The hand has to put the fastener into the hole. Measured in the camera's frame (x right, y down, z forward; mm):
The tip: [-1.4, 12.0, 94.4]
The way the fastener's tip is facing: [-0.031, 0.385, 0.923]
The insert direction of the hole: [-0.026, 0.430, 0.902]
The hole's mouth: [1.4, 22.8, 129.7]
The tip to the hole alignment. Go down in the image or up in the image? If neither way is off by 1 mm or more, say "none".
up

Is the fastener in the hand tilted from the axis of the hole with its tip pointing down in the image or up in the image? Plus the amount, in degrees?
up, 2.9°

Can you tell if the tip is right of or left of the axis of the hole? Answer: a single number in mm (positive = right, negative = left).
-3.7
